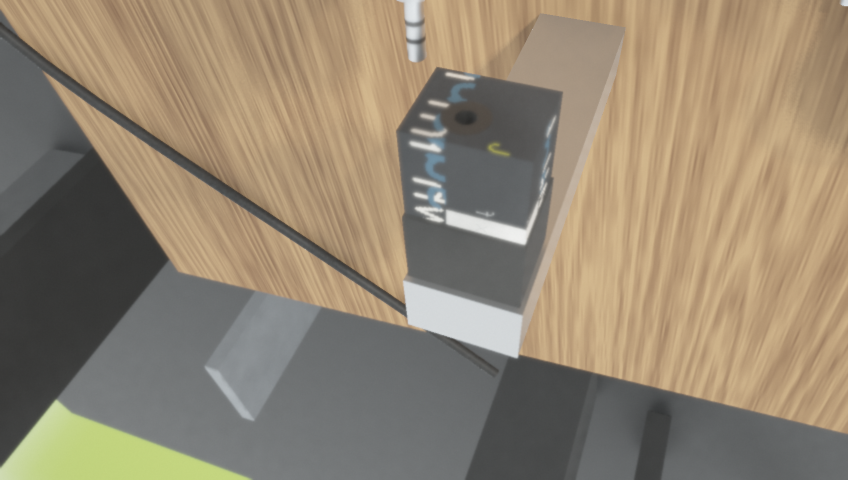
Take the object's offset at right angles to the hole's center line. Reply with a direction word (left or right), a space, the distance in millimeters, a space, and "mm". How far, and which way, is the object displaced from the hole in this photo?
left 9 mm

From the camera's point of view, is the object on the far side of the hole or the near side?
The far side
